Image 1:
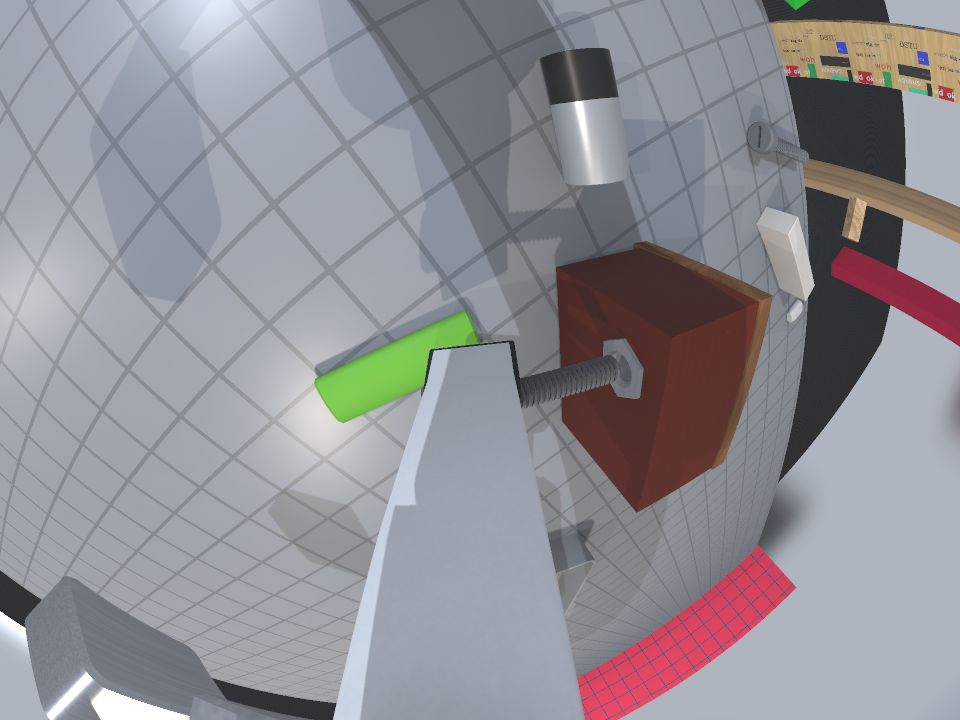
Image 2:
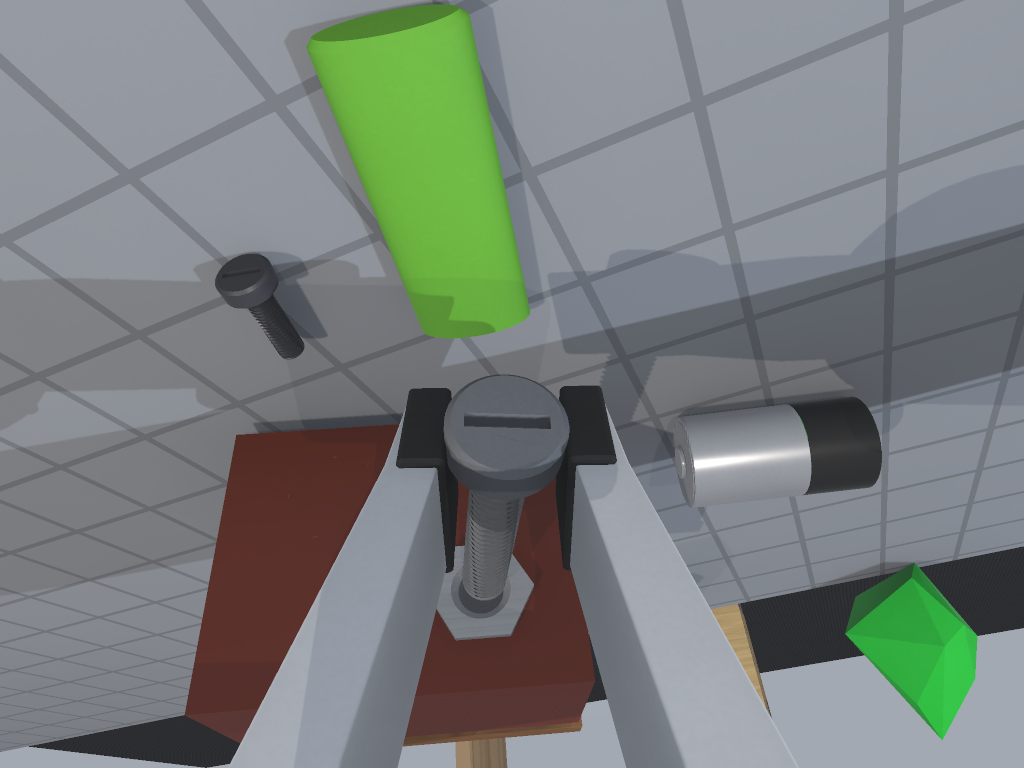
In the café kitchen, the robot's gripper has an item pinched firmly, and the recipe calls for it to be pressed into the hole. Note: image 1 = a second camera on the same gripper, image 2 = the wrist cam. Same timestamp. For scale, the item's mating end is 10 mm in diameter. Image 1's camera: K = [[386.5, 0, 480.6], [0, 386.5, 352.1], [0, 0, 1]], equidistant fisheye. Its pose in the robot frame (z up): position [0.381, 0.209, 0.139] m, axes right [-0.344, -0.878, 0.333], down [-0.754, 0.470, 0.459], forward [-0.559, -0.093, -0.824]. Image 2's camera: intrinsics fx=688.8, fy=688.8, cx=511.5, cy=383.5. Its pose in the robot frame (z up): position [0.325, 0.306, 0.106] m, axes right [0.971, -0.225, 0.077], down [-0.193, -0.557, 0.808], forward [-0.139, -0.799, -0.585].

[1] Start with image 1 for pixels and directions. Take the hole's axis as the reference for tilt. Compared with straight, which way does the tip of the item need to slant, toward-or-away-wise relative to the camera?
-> Toward the camera

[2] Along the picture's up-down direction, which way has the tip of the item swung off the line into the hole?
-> Downward

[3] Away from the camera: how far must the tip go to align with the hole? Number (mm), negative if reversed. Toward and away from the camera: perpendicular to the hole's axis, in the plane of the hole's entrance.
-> -0.1
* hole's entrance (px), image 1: (619, 369)
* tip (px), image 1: (612, 368)
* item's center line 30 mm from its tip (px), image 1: (535, 389)
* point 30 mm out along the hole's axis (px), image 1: (544, 397)
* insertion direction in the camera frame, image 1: [0.93, -0.29, 0.22]
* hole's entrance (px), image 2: (480, 588)
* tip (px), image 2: (484, 579)
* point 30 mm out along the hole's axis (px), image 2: (474, 534)
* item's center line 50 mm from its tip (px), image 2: (500, 470)
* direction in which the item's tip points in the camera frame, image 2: [-0.09, 0.59, 0.80]
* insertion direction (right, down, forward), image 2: [0.00, 0.59, 0.81]
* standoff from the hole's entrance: 2.6 mm
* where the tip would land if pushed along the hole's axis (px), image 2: (484, 584)
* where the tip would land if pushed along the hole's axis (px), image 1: (618, 366)
